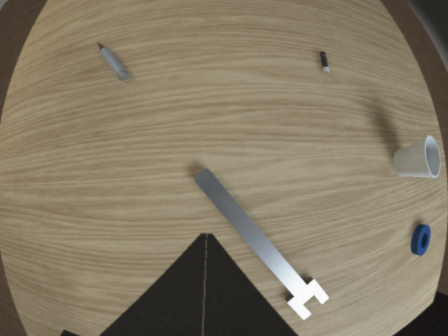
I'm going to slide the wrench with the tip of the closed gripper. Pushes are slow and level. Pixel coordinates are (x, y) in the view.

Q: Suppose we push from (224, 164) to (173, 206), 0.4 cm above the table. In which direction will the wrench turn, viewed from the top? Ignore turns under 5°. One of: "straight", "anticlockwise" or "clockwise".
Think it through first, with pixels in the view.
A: In the view, it goes mostly left.
The center of mass is at (272, 258).
The push's line passes above the center of mass.
Pushing left, above the center of mass, turns it counterclockwise.
Answer: anticlockwise
